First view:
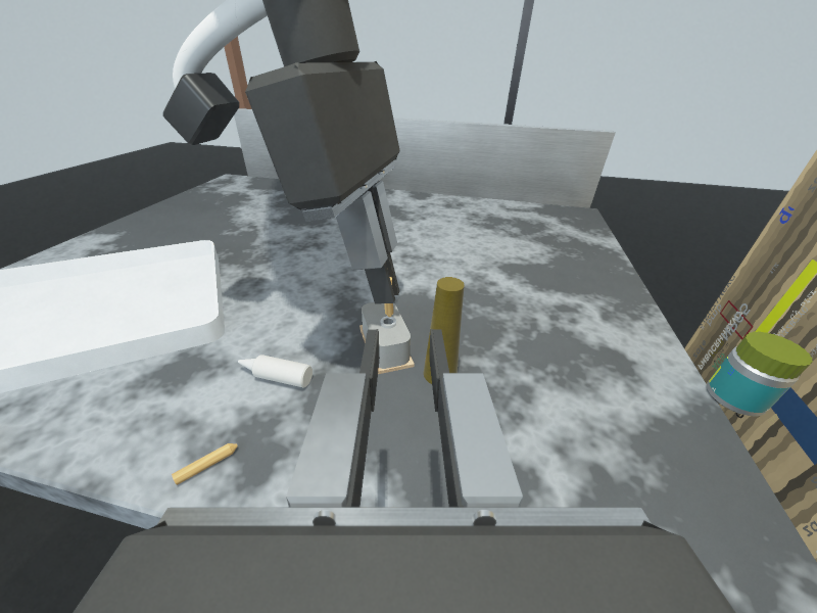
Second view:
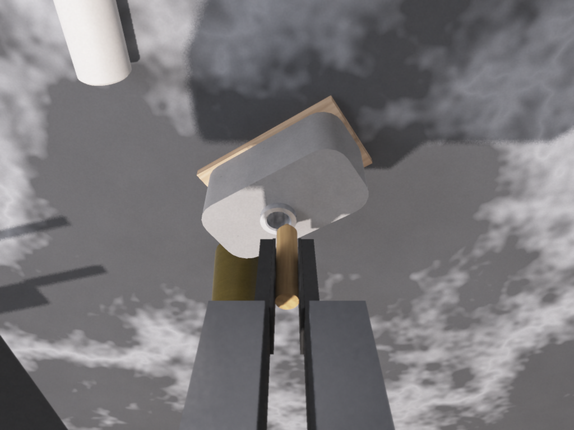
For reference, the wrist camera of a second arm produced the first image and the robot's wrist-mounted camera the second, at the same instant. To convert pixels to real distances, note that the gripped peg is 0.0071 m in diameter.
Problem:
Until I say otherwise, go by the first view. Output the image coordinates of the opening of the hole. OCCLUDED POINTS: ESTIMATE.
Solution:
x=388, y=320
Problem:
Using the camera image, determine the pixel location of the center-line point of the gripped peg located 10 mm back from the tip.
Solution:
x=389, y=306
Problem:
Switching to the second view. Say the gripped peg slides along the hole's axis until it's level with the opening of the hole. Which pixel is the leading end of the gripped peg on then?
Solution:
x=287, y=221
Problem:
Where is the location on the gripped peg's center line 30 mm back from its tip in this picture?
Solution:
x=287, y=288
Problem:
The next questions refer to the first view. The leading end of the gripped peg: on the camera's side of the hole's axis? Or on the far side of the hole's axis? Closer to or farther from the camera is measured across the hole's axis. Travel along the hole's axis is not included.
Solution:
far side
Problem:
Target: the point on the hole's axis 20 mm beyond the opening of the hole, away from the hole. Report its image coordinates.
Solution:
x=388, y=300
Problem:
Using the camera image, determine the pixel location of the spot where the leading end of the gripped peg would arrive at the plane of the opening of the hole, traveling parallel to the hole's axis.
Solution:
x=389, y=318
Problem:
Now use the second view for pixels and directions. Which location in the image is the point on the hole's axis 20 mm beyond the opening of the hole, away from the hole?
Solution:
x=277, y=262
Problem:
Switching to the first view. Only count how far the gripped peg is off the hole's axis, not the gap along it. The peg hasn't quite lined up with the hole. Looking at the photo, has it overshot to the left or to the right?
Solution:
It has overshot to the right.
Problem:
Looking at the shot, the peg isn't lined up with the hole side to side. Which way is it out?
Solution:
Right
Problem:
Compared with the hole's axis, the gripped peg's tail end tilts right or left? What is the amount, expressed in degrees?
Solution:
left, 3°
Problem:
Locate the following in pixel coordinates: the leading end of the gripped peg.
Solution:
x=389, y=316
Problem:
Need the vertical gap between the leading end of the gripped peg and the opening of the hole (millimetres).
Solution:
2 mm
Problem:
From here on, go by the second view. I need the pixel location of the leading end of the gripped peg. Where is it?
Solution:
x=287, y=225
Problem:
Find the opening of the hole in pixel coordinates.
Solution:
x=278, y=221
